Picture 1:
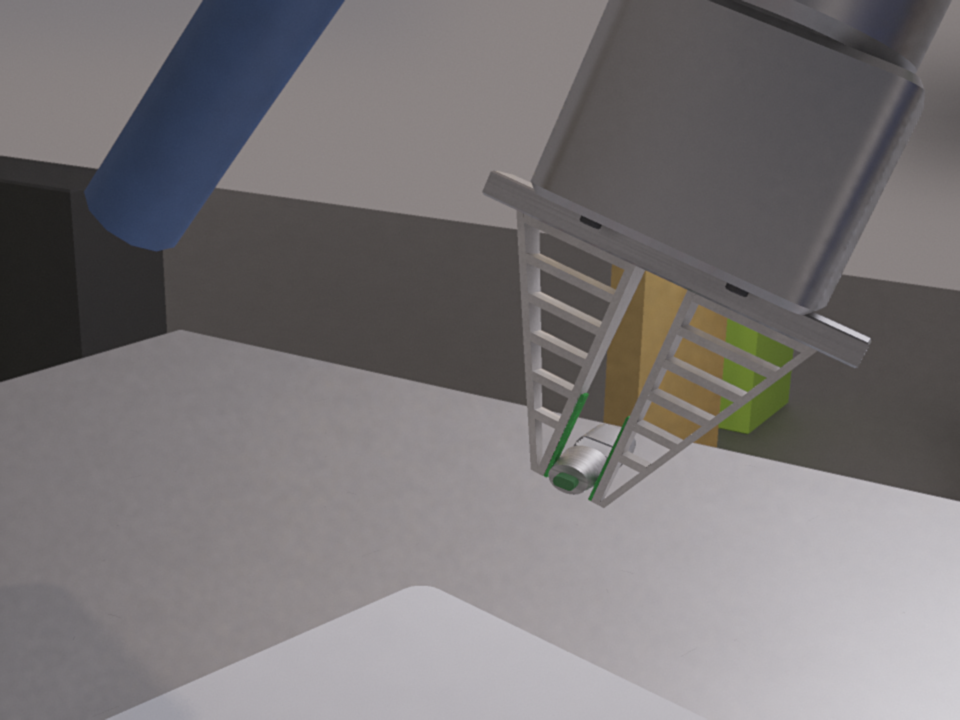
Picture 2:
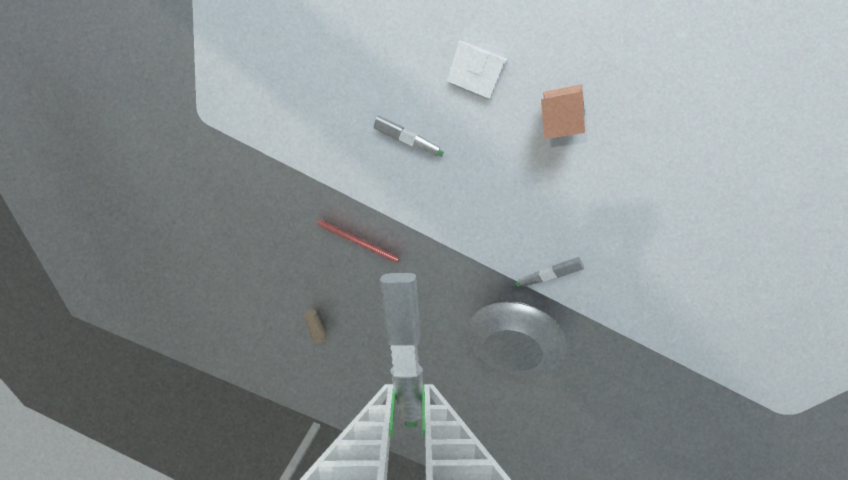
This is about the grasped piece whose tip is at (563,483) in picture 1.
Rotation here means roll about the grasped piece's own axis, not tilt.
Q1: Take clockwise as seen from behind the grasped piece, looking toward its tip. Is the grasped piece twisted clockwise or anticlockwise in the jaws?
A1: clockwise
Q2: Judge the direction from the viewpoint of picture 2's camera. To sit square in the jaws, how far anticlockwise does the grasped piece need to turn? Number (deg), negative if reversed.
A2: 5
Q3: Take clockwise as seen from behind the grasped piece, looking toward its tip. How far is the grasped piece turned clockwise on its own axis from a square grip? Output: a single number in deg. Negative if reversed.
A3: 5
